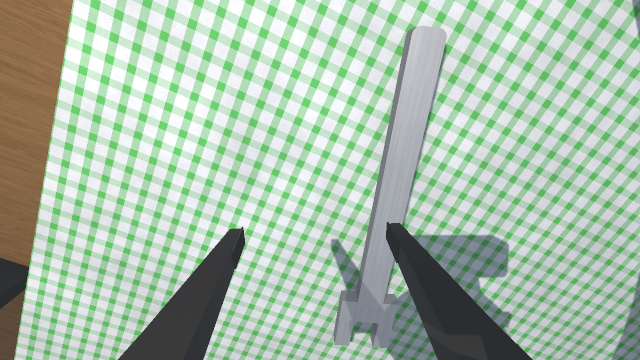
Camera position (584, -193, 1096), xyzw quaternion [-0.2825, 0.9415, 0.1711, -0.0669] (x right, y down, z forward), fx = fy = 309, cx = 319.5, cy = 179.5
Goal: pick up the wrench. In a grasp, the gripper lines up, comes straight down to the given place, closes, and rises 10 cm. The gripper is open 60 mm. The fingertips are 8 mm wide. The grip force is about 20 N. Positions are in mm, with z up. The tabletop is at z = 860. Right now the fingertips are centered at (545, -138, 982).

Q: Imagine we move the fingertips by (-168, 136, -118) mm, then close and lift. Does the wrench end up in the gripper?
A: No

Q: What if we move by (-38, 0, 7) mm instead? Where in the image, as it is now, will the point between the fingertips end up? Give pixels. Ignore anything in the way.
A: (390, 282)

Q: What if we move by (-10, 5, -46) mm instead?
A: (323, 205)

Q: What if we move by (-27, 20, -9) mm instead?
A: (338, 278)

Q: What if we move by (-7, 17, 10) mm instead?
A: (306, 283)
